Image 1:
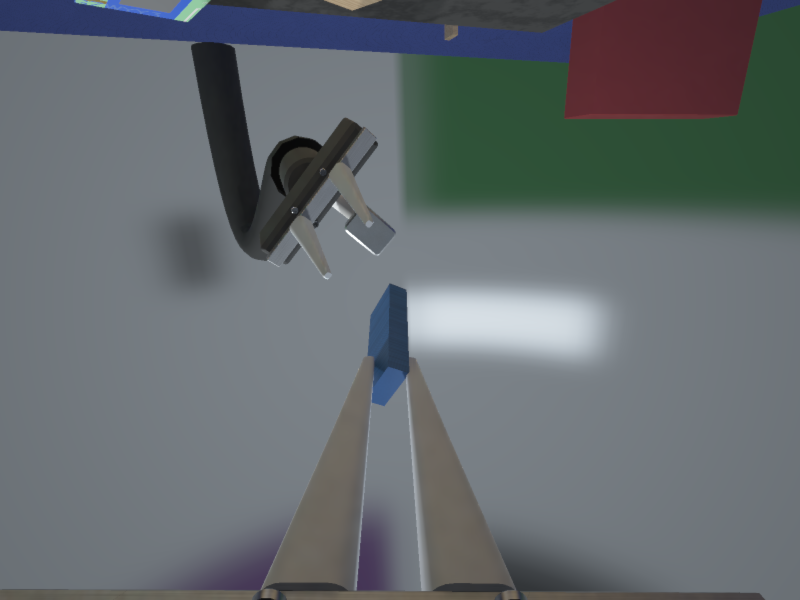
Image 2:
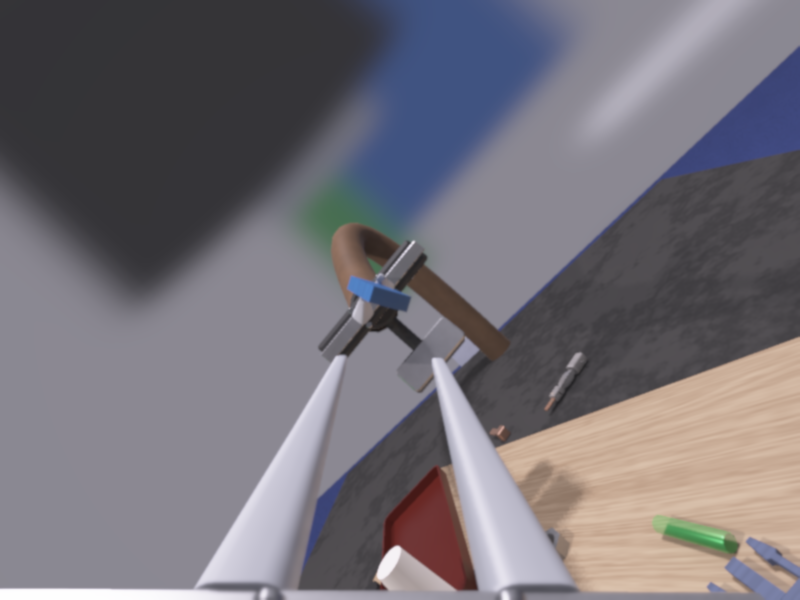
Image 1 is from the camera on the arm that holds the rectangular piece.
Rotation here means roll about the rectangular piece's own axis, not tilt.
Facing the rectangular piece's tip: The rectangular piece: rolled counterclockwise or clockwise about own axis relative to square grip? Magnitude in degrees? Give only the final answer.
24 deg counterclockwise

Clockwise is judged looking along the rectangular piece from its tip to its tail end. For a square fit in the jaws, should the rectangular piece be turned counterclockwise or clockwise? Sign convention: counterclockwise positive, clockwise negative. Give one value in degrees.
-24
